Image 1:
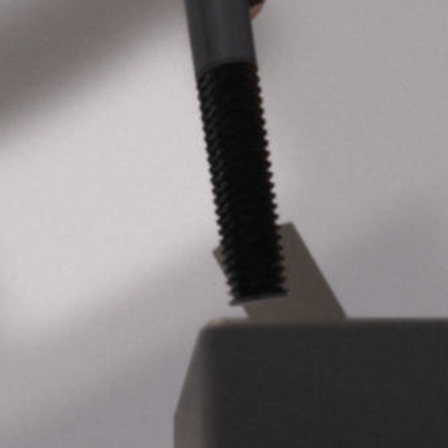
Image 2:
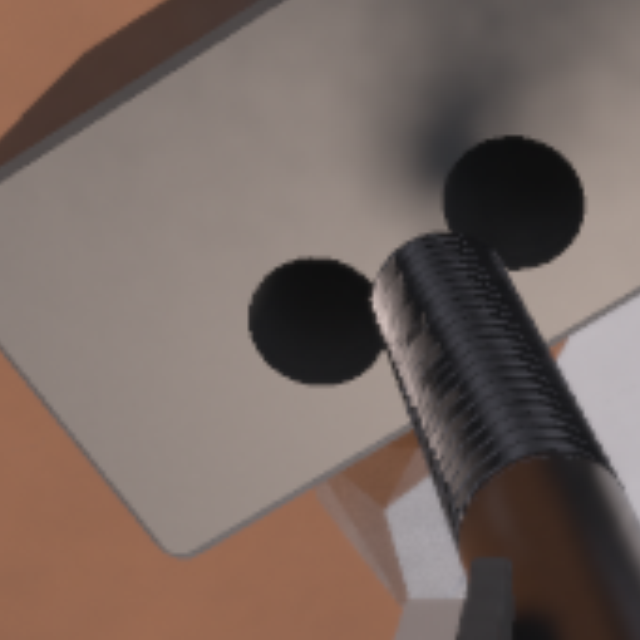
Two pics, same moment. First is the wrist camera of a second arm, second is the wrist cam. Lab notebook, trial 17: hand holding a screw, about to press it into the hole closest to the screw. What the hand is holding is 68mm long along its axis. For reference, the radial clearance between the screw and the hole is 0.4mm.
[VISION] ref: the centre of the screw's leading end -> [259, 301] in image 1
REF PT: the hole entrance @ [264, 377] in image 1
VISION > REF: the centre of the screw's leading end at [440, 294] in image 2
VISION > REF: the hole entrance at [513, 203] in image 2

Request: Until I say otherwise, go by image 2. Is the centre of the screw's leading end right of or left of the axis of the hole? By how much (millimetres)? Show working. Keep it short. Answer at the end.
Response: Tip at [440, 294], hole at [513, 203]
Gap along the axis ≈ 12.9 mm
Pushed straight in, it lands at [458, 229]
Its miss has a component of 47.9 px left
Scale that way ≈ 13.33 px/mm
Offset = 47.9 / 13.33 = 3.6 mm
Final answer: left, 3.6 mm

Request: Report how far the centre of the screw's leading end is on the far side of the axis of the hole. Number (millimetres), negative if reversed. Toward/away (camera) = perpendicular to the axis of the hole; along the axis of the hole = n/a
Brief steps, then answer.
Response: Image 2: tip at [440, 294], hole at [513, 203]
Image 1: tip at [259, 301], hole at [264, 377]
Let g be the gap along the axis, d the offset away from image 2's camera, and s the offset to the right in image 2
s ≈ -3.6 mm
In image 2 it looks 7.2 mm out along the axis: 0.35 g + 0.94 d + 0.03 s = 7.2
In image 1 it looks 11.8 mm out along the axis: 0.98 g - 0.11 d + 0.15 s = 11.8
Solving: g = 12.9 mm, d = 3.0 mm
Final answer: 3.0

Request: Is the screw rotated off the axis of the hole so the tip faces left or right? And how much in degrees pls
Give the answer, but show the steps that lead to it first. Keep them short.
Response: Tip at [440, 294]
30 mm back along its center line: [527, 491]
If it were straight, that would be at [383, 496]
The difference has a component of 138.5 px right
At about 17.71 px/mm, that's 138.5 / 17.71 = 7.8 mm
Its tail end leans asin(7.8 / 30) = 15° that way, so its tip points left
Final answer: left, 15 degrees

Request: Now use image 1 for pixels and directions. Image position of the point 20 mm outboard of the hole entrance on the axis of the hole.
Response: [259, 246]

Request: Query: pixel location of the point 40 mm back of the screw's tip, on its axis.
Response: [221, 42]

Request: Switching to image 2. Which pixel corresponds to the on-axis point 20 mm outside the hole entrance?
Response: [491, 306]

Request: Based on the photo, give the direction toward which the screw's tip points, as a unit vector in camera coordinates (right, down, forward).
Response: [-0.27, -0.32, 0.91]

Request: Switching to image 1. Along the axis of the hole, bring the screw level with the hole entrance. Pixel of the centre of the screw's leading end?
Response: [262, 383]

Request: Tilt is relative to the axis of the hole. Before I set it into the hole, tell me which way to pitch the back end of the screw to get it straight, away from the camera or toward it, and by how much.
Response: Away from the camera by 14°

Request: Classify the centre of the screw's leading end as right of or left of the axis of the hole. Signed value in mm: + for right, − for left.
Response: -0.3
